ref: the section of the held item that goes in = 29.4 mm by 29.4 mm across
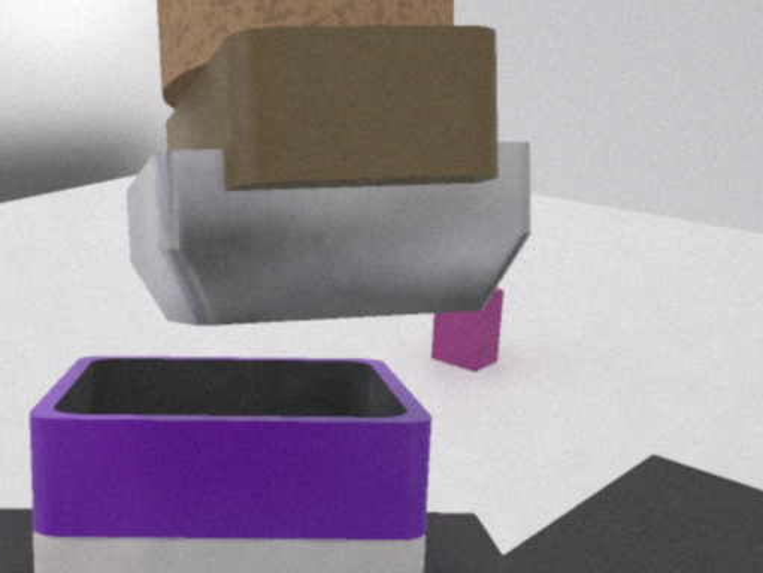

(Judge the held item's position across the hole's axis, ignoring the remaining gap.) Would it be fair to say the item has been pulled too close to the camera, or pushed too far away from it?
pulled

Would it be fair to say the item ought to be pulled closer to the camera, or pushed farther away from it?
pushed

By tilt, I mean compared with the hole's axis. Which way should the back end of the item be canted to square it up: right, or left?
It should be canted right.

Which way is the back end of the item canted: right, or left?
It's canted left.

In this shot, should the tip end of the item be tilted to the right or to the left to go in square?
It should be tilted to the left.

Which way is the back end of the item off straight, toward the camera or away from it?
Away from the camera, by 5°.

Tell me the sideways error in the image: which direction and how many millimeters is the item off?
Right, 8 mm

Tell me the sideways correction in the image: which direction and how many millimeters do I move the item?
Left, 8 mm
